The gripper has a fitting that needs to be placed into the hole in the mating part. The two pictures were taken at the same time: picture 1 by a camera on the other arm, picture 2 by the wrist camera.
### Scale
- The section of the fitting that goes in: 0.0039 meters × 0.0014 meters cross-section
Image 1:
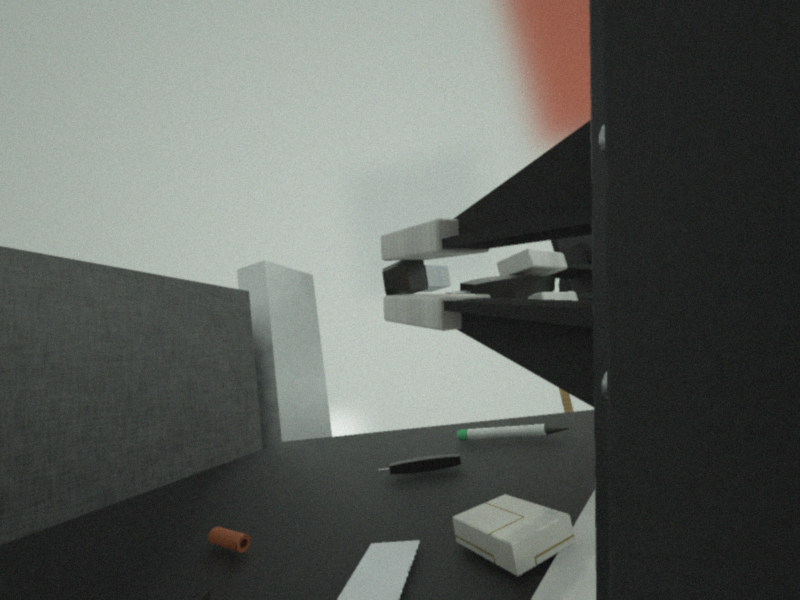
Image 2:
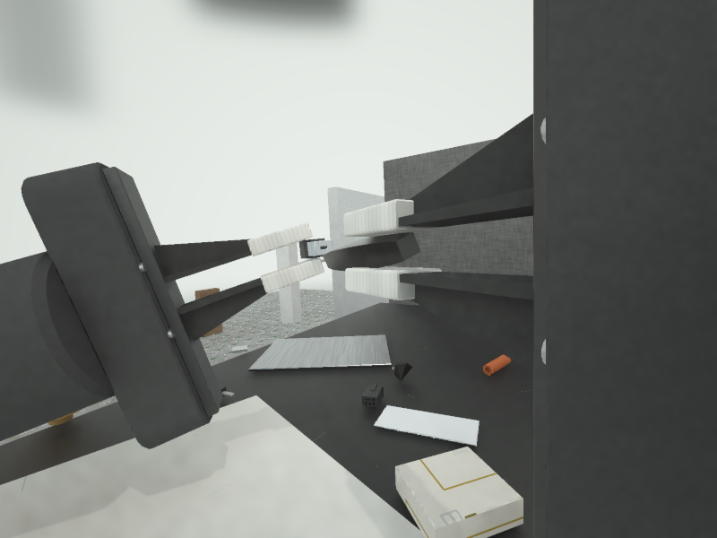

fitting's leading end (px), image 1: [448, 294]
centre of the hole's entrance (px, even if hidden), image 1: [440, 279]
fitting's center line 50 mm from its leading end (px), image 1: [520, 286]
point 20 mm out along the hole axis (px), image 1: [474, 279]
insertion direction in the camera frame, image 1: [-0.78, 0.02, -0.63]
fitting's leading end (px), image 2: [323, 259]
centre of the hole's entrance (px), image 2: [324, 247]
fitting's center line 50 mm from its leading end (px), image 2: [370, 252]
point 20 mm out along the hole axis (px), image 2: [339, 246]
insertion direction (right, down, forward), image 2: [-0.47, -0.03, 0.88]
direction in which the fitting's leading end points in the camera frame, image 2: [-0.46, 0.03, 0.89]
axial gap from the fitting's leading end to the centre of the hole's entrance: 1.5 mm
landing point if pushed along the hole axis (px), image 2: [322, 259]
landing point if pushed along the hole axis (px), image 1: [446, 294]

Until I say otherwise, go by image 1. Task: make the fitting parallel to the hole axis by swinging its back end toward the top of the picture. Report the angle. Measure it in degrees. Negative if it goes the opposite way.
-4

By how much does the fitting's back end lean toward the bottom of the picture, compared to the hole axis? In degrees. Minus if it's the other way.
-4

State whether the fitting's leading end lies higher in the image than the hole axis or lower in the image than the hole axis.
lower

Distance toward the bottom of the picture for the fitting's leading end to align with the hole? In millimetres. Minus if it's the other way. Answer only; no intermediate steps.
-5.9

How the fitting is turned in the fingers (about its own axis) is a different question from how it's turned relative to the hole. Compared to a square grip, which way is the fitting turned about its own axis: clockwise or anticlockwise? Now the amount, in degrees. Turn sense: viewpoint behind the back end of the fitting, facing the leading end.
Can't tell exactly from this view: somewhere between 5° clockwise and 27° anticlockwise. A closer look or another angle would help.

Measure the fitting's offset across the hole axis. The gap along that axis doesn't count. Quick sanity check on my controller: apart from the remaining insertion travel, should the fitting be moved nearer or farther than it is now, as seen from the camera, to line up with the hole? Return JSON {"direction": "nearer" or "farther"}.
{"direction": "farther"}

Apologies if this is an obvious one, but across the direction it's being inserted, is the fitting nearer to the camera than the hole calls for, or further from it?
nearer

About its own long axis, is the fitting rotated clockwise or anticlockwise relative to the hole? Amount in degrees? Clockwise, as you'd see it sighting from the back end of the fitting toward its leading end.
Can't tell exactly from this view: probably between 3° anticlockwise and 36° anticlockwise. I'd look again from closer, or from another side.

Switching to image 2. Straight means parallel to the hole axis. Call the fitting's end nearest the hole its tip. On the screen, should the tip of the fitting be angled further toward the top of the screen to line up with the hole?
Yes

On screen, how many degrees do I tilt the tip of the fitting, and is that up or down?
4°, up
